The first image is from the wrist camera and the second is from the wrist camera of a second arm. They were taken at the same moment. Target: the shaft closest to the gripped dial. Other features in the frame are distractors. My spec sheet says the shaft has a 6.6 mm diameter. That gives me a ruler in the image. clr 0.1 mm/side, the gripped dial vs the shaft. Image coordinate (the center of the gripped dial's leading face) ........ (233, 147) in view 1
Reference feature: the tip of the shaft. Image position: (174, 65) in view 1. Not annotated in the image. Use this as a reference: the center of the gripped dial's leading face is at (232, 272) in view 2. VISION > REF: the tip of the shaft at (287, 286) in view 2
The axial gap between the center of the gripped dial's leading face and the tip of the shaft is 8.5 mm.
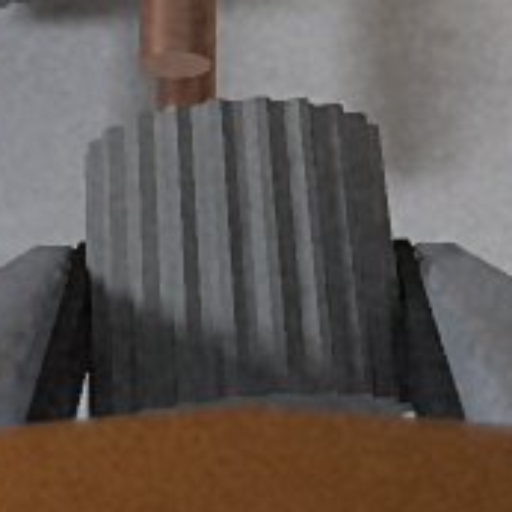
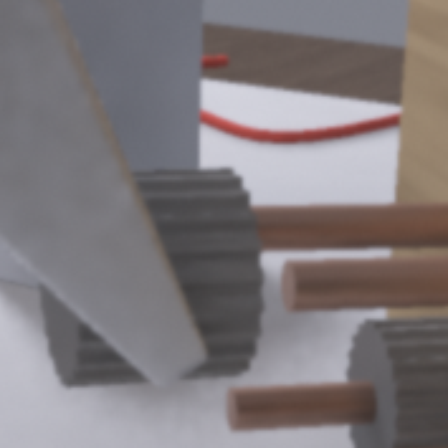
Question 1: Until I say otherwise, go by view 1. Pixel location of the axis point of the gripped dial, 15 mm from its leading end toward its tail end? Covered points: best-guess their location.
(245, 337)
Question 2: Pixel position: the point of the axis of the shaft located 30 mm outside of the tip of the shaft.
(168, 436)
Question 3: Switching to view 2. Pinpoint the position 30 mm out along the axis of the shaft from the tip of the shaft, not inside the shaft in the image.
(46, 293)
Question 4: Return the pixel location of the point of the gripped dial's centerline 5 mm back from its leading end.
(192, 274)
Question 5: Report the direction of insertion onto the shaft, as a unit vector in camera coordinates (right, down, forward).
[0.95, -0.07, 0.29]
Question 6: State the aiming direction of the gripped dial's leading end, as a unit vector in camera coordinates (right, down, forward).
[0.93, -0.09, 0.34]
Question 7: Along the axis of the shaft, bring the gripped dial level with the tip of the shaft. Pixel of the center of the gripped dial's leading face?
(300, 270)
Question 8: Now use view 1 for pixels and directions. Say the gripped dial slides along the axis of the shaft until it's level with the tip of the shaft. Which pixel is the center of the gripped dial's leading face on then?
(232, 50)
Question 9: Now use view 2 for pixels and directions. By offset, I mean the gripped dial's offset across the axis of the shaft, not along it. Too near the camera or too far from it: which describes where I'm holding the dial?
Too near the camera.
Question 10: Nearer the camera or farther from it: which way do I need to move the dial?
Farther from it.
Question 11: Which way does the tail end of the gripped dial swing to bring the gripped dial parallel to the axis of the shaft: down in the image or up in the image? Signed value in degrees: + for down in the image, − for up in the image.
-1
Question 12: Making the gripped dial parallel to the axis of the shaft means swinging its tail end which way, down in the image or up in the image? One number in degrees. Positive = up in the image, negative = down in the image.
1
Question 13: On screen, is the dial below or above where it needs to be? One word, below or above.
above
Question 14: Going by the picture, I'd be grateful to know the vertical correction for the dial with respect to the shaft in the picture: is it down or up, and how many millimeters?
Down, 1.8 mm
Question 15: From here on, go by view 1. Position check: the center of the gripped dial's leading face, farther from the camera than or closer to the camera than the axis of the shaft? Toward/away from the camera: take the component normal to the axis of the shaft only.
Closer
